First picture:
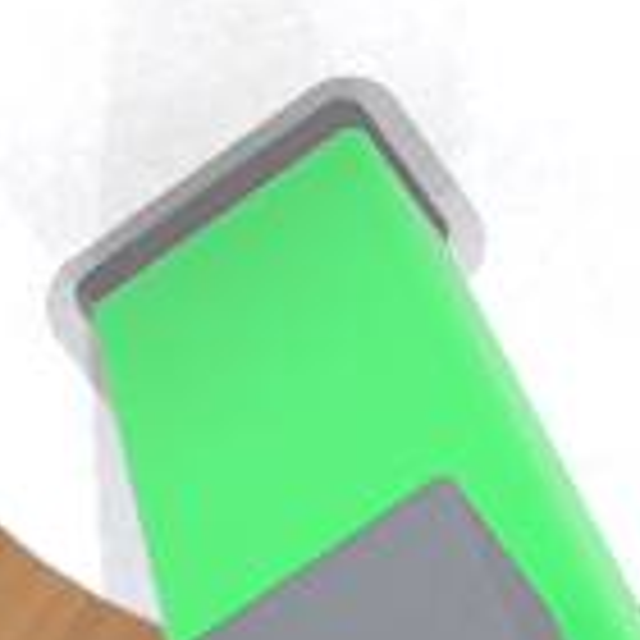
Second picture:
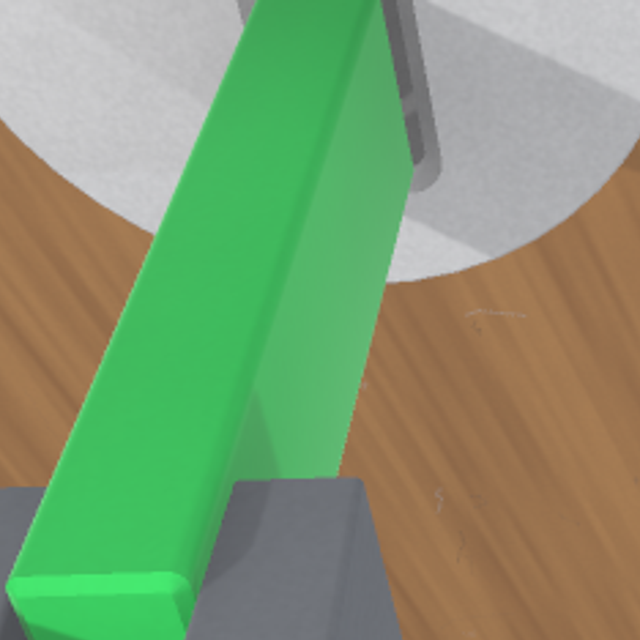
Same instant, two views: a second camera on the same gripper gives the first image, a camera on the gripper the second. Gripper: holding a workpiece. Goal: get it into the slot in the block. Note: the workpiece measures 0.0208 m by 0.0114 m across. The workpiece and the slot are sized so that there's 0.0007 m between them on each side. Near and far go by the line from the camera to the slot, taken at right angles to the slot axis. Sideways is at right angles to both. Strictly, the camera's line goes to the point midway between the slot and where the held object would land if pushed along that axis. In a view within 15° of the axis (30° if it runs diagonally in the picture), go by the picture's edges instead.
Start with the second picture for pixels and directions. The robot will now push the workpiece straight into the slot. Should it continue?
Yes. It's lined up and straight, so slide it straight in.
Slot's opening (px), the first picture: (265, 274)
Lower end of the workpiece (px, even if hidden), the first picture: (267, 281)
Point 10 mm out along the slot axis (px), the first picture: (285, 326)
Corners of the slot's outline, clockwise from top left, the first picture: (65, 299), (353, 95), (466, 250), (179, 447)
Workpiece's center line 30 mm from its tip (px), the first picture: (333, 454)
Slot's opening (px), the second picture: (341, 77)
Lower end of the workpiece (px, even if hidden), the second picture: (340, 82)
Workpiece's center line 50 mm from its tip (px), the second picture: (242, 378)
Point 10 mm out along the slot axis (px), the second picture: (324, 126)
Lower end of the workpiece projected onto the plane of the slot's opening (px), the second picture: (342, 77)
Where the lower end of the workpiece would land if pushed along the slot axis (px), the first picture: (265, 275)
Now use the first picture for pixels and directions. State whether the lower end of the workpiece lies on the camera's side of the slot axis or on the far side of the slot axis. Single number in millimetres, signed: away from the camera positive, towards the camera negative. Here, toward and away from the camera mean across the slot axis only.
0
